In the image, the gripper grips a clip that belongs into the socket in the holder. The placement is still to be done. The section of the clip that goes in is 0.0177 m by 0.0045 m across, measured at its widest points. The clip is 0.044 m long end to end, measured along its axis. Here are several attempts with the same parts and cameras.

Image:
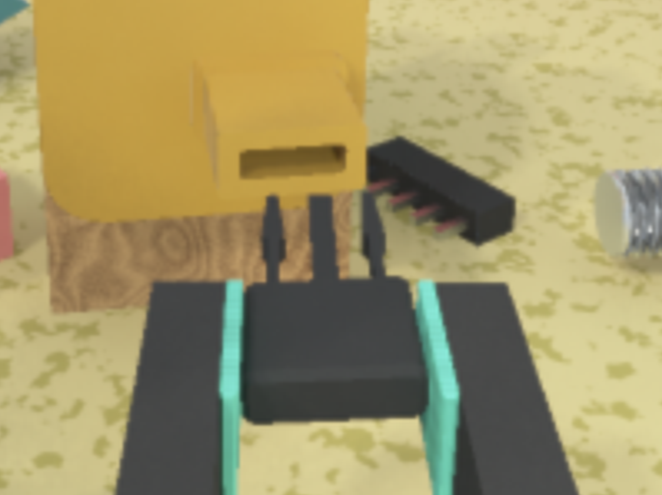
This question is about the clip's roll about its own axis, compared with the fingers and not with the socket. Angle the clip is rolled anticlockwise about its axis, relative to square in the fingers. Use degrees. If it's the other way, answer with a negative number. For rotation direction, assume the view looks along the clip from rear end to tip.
+3
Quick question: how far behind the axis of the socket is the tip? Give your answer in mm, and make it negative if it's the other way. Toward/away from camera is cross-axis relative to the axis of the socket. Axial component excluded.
-5.1
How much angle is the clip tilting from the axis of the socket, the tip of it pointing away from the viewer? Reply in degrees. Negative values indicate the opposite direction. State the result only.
+3
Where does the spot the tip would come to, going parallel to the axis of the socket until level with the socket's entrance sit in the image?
x=292, y=134

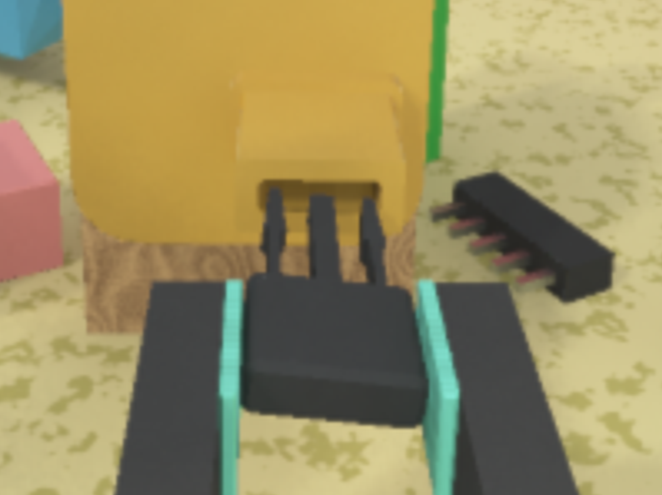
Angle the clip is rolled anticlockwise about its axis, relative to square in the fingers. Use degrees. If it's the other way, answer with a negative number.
-7
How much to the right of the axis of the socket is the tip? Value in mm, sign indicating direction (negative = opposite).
0.0
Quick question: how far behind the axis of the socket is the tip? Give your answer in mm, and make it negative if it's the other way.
+0.1
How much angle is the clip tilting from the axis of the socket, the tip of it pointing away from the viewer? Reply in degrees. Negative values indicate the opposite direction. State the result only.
0
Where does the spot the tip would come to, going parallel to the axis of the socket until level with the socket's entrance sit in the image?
x=319, y=197

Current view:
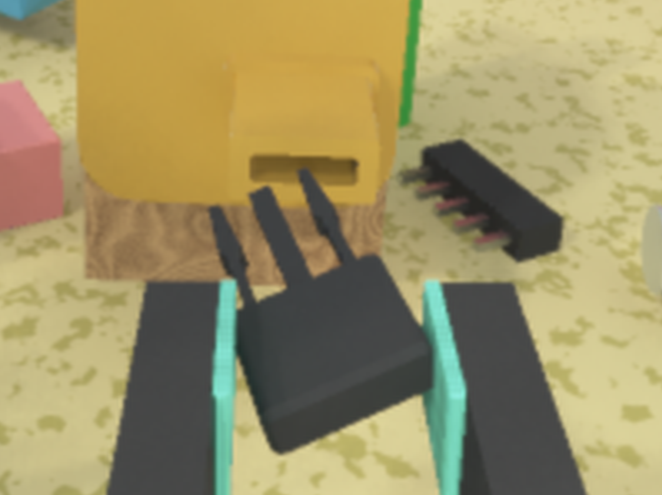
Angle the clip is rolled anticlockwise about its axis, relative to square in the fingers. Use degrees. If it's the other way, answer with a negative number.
+17
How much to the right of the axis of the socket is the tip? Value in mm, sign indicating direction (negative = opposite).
-6.7
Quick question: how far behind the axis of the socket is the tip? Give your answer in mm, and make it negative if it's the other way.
-10.3
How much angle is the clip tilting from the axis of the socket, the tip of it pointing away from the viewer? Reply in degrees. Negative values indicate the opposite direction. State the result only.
-1
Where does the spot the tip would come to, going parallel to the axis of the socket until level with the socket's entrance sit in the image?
x=263, y=117

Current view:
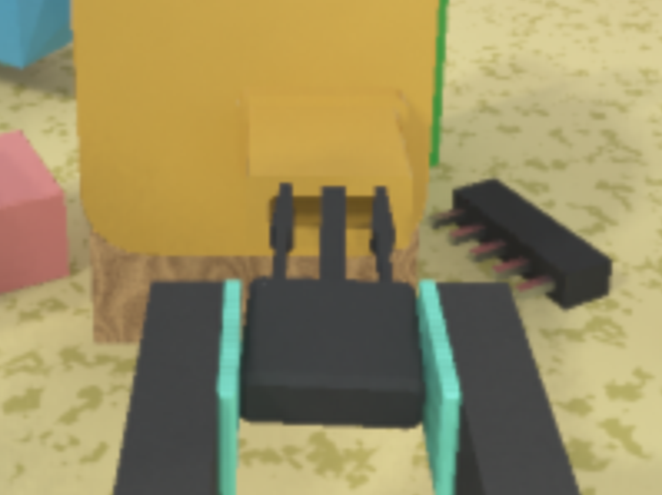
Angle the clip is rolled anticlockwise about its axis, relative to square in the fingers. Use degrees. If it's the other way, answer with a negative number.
0
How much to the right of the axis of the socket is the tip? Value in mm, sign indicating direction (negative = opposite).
+0.9
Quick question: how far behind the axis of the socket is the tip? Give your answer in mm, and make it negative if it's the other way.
-5.6
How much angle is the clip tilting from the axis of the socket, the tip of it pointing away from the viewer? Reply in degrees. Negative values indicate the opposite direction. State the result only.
-3
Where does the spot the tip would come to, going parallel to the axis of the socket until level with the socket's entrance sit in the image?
x=331, y=180
